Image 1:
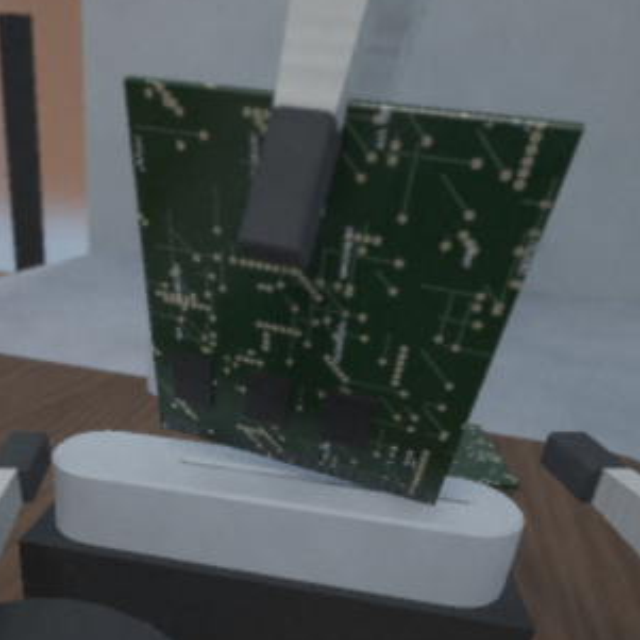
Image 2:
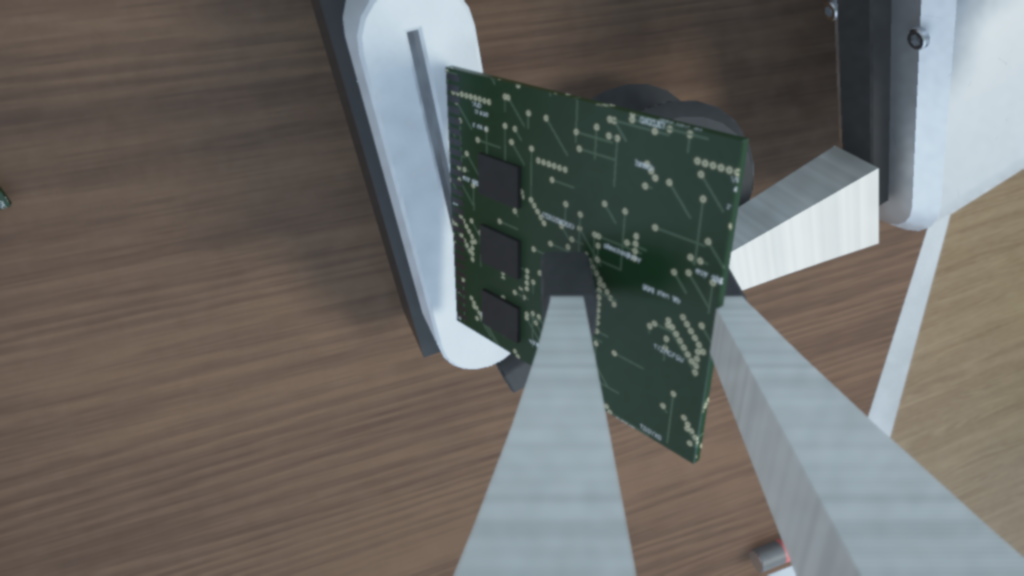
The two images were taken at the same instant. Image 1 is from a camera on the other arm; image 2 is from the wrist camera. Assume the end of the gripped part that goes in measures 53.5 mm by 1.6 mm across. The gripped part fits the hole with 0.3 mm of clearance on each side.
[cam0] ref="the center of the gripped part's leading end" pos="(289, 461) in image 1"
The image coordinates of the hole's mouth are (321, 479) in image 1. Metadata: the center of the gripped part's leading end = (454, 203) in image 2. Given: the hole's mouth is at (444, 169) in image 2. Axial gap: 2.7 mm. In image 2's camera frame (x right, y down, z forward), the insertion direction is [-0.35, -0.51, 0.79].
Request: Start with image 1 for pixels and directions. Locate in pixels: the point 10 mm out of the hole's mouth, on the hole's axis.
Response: (329, 431)
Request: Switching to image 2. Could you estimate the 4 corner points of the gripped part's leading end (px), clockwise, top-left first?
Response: (444, 70), (451, 69), (461, 314), (455, 317)
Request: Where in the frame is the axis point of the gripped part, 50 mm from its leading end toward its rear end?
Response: (653, 291)
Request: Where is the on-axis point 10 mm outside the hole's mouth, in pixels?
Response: (458, 189)
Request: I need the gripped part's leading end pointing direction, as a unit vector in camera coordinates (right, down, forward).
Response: [-0.67, -0.35, 0.65]
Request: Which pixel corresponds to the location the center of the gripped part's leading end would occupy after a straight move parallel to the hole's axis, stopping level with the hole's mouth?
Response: (450, 197)
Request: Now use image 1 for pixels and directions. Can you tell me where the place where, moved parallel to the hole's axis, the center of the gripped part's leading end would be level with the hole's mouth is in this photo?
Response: (287, 474)
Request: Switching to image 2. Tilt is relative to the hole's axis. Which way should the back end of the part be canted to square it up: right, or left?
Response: It should be canted left.
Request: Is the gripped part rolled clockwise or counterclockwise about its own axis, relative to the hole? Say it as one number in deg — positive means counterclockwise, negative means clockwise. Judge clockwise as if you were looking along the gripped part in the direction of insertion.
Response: -11.3
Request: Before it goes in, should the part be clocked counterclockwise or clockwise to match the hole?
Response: counterclockwise
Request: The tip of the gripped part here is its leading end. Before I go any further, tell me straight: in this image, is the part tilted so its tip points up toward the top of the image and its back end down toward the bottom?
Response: No
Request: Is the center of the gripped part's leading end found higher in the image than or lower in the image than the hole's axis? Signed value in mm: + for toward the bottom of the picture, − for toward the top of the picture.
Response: 6
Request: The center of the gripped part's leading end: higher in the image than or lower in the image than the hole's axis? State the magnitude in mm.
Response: lower, 6 mm
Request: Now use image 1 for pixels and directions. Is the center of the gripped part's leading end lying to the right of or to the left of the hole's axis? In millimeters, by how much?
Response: left, 6 mm
